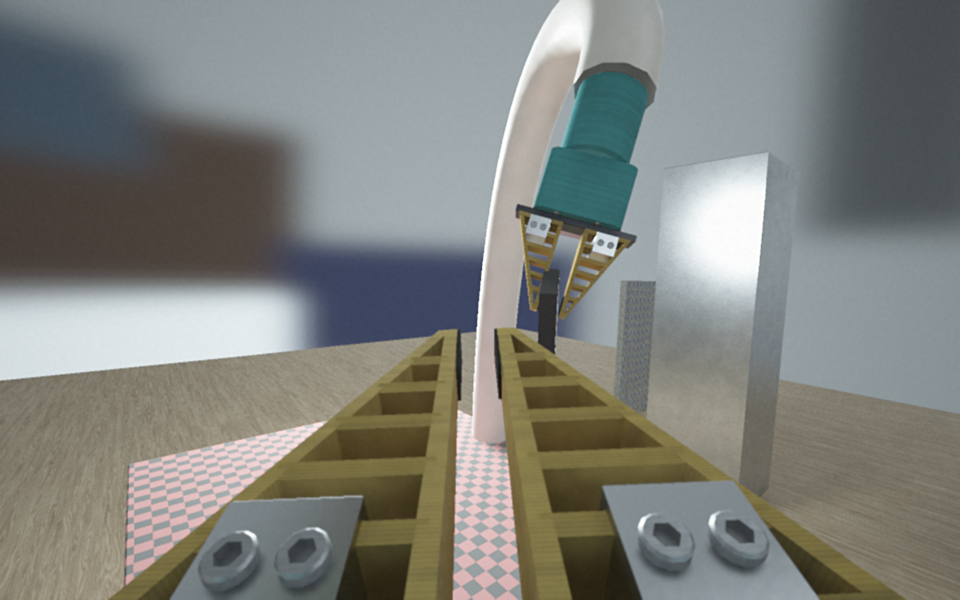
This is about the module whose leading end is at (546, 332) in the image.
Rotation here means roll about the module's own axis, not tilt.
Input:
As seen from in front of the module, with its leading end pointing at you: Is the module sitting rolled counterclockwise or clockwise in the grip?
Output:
Counterclockwise
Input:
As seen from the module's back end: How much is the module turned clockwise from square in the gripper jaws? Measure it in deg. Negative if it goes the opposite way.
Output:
+14
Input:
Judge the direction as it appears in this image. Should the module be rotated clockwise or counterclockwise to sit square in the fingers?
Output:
Clockwise
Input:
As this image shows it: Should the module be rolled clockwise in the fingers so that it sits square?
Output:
Yes
